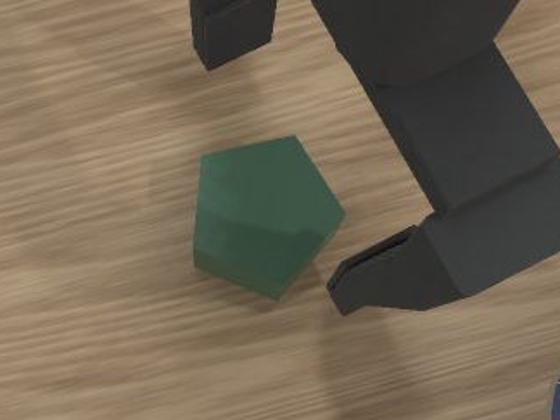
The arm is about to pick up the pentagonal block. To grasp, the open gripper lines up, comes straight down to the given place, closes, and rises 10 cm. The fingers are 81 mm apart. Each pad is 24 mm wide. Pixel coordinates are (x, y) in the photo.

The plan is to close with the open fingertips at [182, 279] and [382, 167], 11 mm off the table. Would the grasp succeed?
Yes
